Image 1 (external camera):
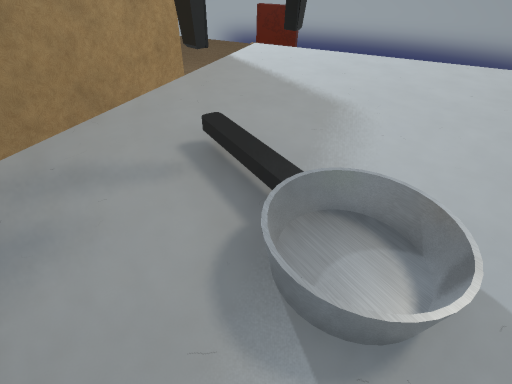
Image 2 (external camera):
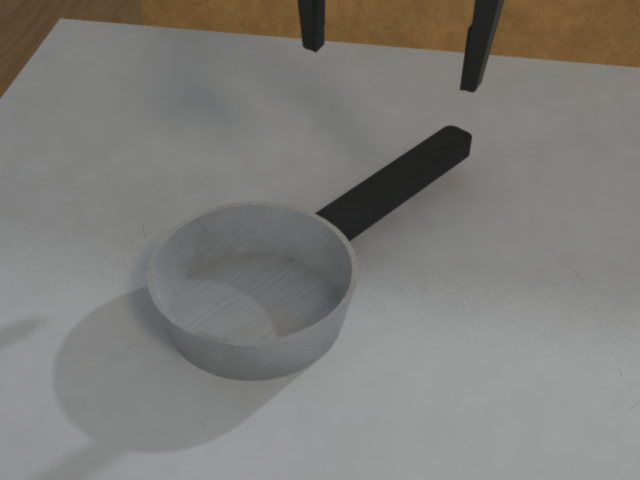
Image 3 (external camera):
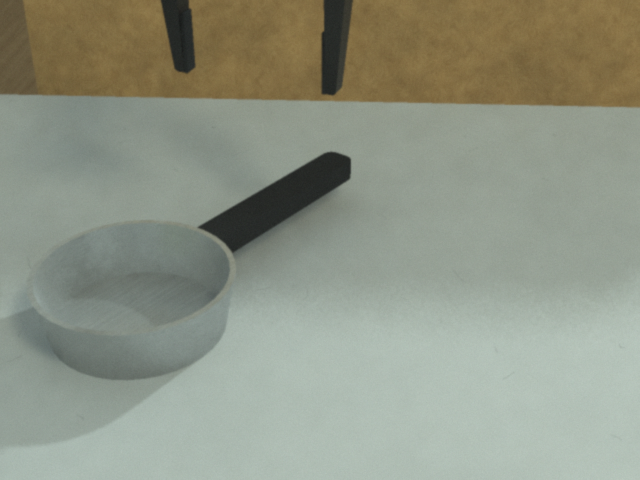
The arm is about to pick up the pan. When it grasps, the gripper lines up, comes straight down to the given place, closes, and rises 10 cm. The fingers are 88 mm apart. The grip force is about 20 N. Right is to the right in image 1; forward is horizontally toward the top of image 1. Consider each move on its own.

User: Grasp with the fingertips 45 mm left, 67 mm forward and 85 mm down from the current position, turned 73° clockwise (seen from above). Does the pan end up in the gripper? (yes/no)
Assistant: no

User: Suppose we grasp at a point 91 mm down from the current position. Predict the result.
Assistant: It swings in the fingers, since they grip too far from its center of mass.
